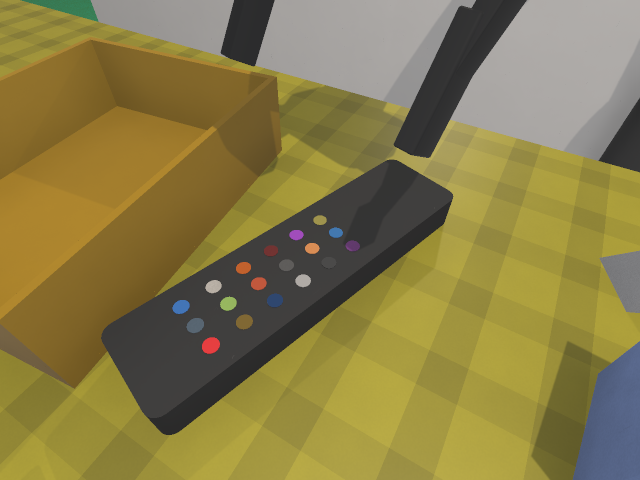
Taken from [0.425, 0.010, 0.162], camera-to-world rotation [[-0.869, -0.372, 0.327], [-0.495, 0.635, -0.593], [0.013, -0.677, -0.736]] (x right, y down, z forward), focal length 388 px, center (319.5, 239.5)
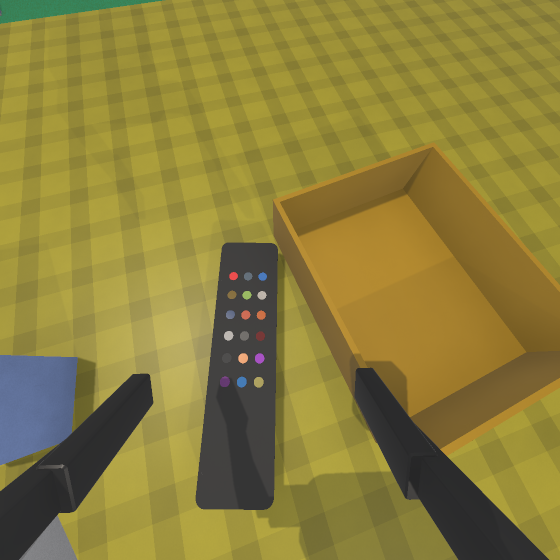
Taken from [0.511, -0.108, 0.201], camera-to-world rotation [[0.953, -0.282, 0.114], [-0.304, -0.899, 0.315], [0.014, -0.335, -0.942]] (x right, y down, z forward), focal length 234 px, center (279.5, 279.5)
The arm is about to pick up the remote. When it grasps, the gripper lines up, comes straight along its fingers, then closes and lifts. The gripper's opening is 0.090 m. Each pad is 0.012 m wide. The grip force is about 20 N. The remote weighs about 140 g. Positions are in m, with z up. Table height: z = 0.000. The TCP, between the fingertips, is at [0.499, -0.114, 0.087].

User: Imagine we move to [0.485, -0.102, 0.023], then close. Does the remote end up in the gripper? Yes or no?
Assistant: No
